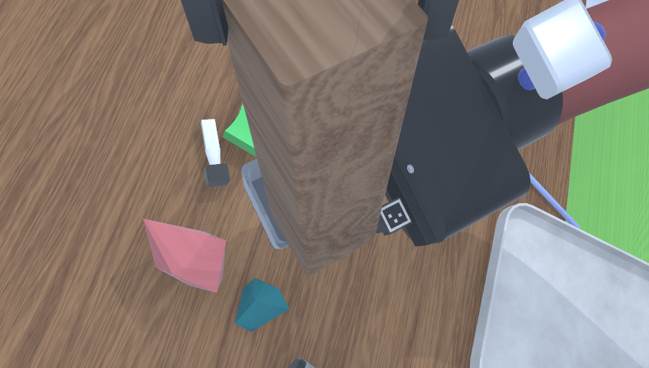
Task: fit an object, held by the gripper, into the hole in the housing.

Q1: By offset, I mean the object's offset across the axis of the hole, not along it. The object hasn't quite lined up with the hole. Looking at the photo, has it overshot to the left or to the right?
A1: It has overshot to the right.
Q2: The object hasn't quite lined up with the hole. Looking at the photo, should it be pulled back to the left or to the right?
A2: It should be pulled back to the left.
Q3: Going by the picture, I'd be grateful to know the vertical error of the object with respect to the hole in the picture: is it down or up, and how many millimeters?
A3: Down, 20.8 mm
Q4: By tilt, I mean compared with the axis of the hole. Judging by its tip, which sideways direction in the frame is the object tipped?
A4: Right
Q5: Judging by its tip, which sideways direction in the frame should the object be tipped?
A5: Left
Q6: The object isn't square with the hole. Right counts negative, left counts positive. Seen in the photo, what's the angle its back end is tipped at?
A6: 8°
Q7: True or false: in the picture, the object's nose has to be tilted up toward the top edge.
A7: True
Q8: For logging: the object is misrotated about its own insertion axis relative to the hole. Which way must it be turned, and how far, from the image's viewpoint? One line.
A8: clockwise 3 degrees
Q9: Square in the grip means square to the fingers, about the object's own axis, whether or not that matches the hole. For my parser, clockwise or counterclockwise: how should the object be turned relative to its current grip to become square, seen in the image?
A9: clockwise
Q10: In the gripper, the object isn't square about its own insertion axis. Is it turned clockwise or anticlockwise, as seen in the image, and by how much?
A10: anticlockwise, 30°
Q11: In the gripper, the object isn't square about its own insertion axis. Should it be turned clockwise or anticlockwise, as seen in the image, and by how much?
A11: clockwise, 30°
